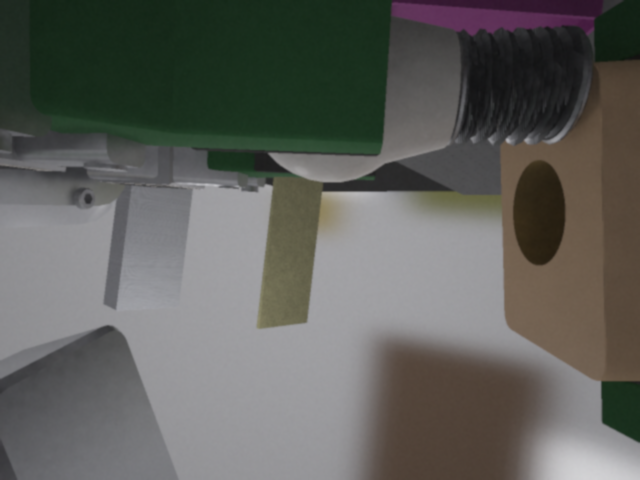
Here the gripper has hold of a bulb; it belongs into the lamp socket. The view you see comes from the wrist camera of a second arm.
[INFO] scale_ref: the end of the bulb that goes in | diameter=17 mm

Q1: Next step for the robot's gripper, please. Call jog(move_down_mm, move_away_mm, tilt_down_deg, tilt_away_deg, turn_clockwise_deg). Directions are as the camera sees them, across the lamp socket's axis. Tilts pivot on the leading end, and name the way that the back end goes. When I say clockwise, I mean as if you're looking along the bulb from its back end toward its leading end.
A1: jog(19.9, 6.5, 1, -2, 0)
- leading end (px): [562, 87]
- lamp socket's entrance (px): [535, 213]
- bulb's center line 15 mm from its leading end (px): [459, 91]
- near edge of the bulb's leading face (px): [593, 75]
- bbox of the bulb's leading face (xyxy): [537, 29, 593, 139]
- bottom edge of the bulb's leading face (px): [556, 140]
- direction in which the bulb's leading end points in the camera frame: [1.00, 0.00, -0.10]
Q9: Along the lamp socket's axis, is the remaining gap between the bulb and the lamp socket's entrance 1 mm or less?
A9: yes
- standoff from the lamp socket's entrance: 0 mm
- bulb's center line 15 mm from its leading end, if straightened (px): [459, 93]
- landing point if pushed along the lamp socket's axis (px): [565, 87]
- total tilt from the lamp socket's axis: 2.2 deg
